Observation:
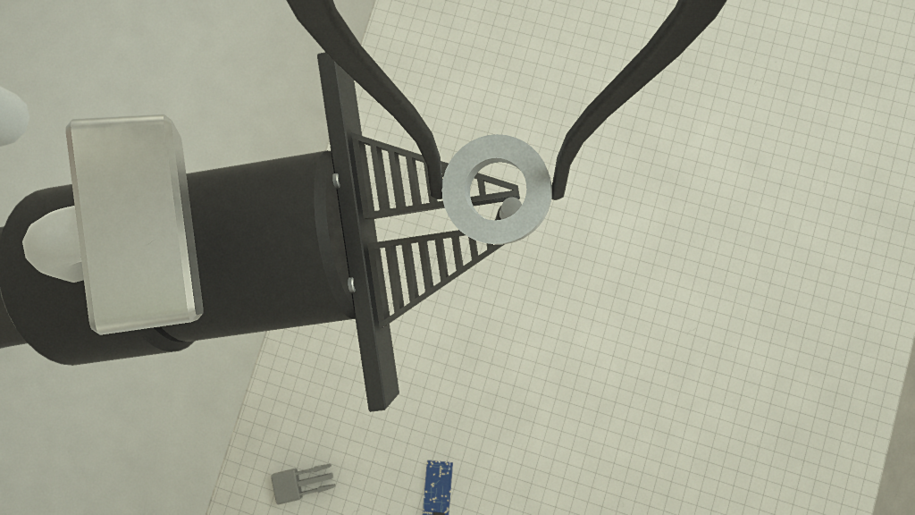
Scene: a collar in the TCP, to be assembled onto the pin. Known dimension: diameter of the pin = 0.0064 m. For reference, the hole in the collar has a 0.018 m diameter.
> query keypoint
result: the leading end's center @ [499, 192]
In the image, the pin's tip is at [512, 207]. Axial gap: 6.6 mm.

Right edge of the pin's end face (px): [522, 207]
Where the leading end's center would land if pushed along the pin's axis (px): [498, 194]
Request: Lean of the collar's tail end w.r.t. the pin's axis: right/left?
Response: Left
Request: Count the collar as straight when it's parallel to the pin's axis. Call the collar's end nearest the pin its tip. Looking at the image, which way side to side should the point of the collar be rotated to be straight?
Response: Left
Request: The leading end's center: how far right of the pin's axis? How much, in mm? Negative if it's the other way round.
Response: -4.1
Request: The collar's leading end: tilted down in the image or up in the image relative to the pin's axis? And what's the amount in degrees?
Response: 1 degree down
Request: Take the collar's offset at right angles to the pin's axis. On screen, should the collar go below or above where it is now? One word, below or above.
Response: below
